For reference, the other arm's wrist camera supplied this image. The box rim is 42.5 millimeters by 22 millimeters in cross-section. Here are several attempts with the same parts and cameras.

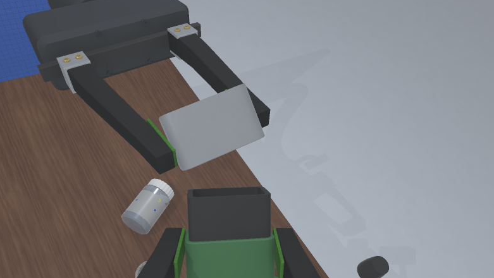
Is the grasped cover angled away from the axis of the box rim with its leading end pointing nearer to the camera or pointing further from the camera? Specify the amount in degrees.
further, 2°

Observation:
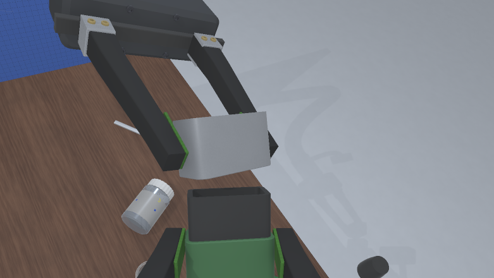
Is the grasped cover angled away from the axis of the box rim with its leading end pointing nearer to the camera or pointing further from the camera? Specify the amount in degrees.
0°

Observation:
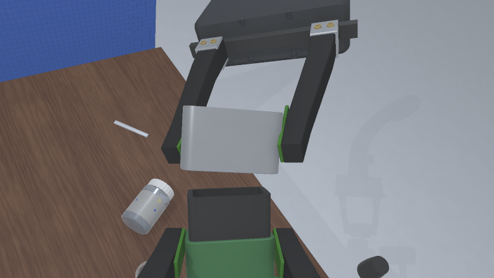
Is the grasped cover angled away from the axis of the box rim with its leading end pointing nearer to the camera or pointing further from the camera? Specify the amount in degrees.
0°

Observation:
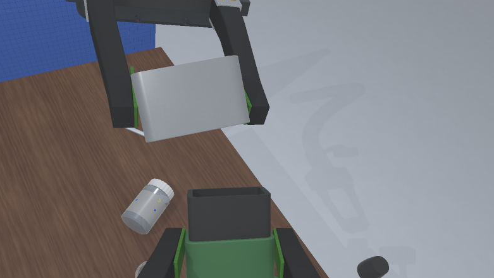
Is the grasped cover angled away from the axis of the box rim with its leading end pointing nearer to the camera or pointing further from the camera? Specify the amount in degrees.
0°

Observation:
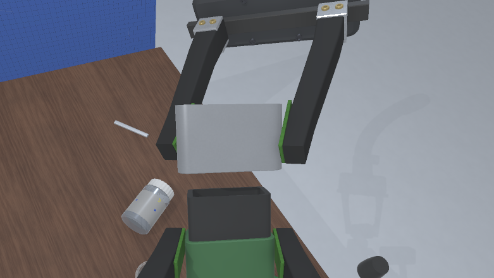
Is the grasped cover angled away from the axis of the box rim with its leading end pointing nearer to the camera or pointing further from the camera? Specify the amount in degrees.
0°

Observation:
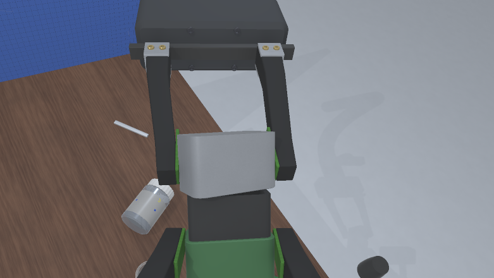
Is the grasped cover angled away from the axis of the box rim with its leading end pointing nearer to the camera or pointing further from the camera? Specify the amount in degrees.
further, 1°

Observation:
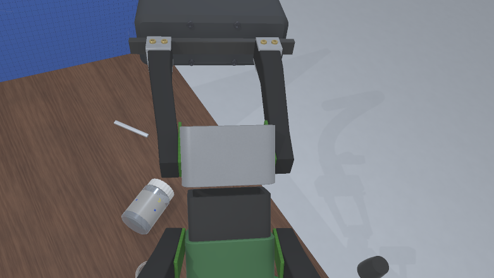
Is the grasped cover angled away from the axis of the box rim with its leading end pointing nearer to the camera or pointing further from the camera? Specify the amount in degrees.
0°
